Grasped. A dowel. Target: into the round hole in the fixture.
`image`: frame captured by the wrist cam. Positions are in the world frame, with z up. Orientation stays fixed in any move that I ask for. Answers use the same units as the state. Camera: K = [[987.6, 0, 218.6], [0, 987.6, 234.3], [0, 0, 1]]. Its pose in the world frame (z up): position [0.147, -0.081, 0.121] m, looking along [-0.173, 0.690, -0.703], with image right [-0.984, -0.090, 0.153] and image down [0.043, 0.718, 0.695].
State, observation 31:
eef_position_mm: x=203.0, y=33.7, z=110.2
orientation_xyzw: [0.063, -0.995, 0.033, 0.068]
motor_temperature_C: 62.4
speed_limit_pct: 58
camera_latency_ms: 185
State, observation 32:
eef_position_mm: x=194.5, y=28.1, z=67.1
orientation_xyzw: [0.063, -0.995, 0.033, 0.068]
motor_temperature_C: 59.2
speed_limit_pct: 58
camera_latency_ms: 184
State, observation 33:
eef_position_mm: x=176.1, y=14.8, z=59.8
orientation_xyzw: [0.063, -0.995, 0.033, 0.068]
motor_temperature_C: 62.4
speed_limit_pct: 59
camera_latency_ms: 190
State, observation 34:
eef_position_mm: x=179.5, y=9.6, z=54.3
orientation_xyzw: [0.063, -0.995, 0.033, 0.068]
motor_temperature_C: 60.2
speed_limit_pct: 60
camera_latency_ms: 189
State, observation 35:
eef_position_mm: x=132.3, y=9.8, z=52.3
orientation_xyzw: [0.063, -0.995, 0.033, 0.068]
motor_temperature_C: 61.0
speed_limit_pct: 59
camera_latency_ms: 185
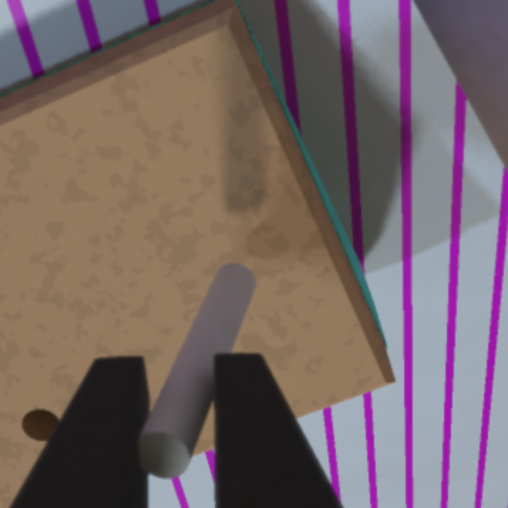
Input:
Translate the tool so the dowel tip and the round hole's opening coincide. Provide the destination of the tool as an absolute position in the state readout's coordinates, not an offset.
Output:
x=159.9, y=42.0, z=51.0
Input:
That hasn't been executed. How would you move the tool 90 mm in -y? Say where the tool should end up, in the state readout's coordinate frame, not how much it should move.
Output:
x=132.3, y=-80.2, z=52.3
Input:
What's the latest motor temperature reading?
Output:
61.0 C
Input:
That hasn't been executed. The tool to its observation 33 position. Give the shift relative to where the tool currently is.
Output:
x=43.8, y=5.0, z=7.5
